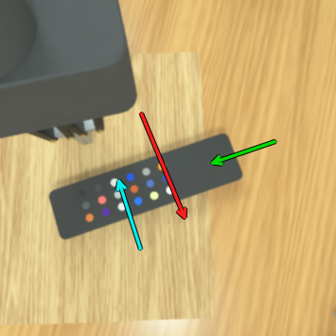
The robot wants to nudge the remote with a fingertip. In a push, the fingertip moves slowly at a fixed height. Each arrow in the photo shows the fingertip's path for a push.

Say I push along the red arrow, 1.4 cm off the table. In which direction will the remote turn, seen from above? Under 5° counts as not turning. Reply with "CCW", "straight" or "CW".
CW
